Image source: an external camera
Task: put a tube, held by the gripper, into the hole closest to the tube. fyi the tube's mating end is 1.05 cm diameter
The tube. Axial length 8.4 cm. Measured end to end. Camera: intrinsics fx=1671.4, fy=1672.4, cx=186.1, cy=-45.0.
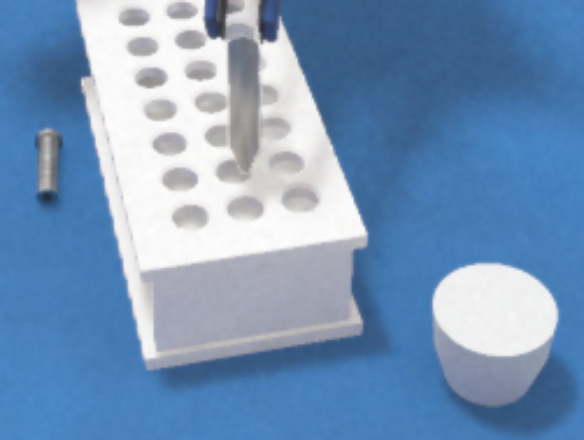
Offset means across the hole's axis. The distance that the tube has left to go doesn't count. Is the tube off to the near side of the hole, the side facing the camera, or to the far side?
near
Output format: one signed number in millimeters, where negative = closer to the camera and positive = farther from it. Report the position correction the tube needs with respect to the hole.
2.6
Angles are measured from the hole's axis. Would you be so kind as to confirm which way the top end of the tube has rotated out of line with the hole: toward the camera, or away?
Away
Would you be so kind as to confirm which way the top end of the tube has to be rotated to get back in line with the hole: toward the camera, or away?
Toward
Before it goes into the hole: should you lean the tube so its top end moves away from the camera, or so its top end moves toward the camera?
toward
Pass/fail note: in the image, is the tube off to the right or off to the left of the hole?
Off to the right
